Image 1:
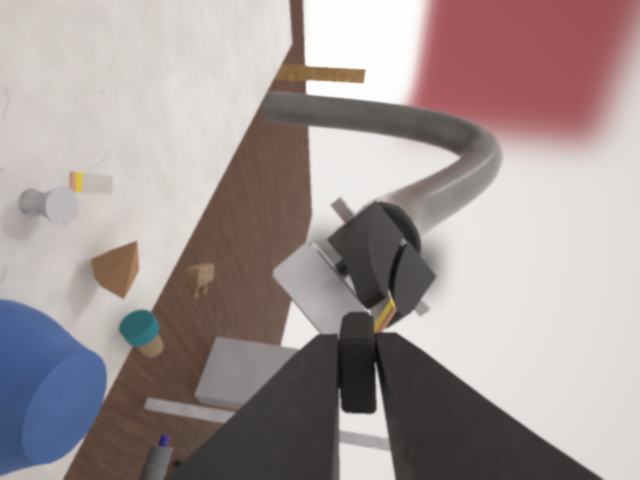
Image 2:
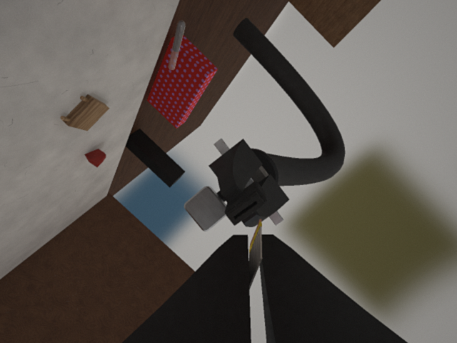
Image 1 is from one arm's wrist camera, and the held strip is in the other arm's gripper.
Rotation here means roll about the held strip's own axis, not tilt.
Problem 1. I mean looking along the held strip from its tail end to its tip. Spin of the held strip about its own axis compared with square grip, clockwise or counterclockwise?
clockwise
